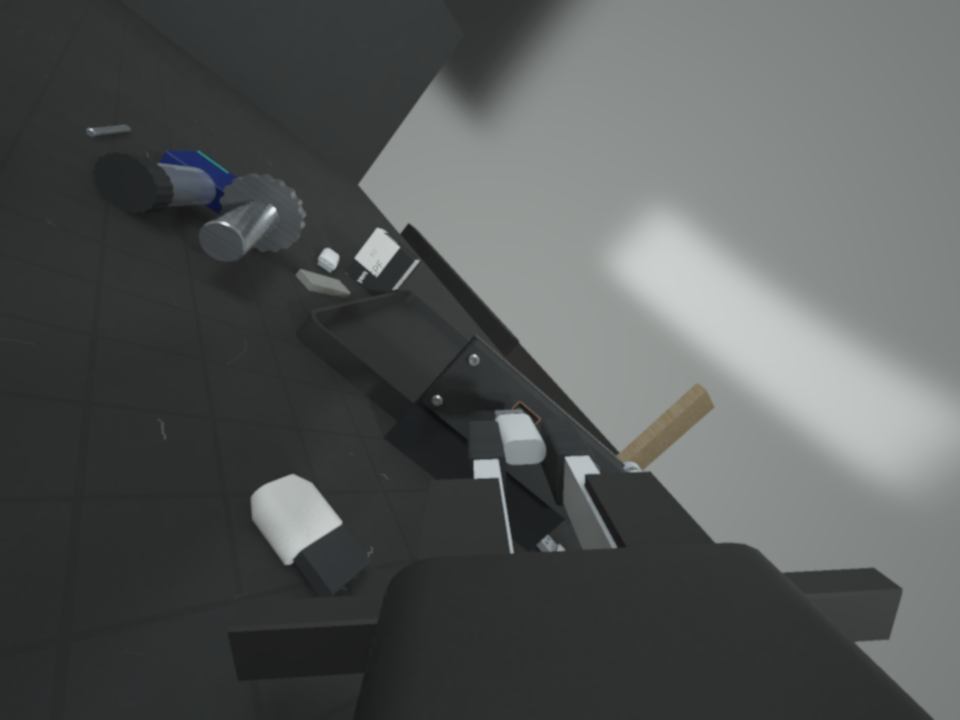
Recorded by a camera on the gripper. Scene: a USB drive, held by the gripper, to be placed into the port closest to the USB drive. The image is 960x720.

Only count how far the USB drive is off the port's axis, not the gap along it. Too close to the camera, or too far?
Too close.
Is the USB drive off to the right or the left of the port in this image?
The left
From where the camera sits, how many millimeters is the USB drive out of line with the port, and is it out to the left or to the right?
7.9 mm, to the left
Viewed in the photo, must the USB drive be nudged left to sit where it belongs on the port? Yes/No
No
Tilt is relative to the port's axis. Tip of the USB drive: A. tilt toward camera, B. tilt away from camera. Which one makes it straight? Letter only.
A
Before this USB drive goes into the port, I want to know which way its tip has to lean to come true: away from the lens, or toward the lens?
Toward the lens
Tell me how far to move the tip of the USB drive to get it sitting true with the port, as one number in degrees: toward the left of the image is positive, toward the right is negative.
-8°
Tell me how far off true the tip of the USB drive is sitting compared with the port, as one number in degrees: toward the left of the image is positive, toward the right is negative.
8°
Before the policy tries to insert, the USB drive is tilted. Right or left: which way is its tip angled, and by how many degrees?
Left, 8 degrees
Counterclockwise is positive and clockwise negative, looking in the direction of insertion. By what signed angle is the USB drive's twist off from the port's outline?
+42°
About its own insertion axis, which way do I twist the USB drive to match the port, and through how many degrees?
Clockwise, through 42 degrees.
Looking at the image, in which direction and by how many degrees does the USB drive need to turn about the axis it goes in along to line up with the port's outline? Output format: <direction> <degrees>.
clockwise 42
